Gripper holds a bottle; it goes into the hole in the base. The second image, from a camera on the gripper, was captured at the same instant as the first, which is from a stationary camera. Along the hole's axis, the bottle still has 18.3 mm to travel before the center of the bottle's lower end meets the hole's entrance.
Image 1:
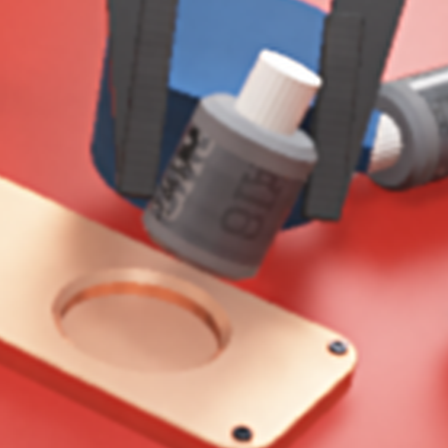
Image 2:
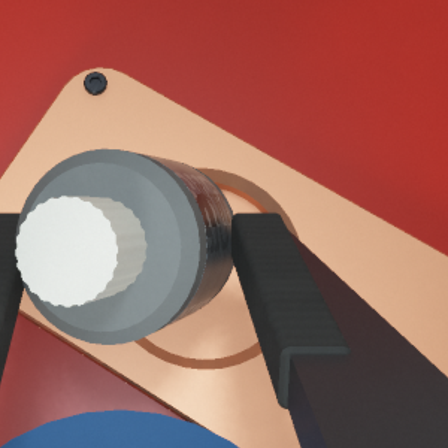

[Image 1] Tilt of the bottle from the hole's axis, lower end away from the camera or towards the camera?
Towards

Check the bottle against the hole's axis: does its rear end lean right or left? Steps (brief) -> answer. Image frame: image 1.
Lower end at [195, 253]
30 mm back along its center line: [261, 125]
If it were straight, that would be at [218, 128]
The difference has a component of 42.9 px right
At about 4.99 px/mm, that's 42.9 / 4.99 = 8.6 mm
Its rear end leans asin(8.6 / 30) = 17° that way, so its lower end points left
=> Right
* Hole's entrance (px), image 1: [142, 319]
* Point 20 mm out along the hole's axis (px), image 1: [155, 239]
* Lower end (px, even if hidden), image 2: [161, 238]
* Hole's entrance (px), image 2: [202, 264]
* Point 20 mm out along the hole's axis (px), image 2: [213, 240]
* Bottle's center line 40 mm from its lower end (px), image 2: [75, 249]
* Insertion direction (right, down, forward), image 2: [0.00, 0.33, 0.94]
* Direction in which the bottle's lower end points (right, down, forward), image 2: [0.31, 0.06, 0.95]
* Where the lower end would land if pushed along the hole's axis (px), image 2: [157, 261]
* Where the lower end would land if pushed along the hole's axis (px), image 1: [182, 326]

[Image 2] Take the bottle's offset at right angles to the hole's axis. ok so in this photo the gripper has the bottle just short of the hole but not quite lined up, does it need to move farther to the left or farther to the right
farther to the right

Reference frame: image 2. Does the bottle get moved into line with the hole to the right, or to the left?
right
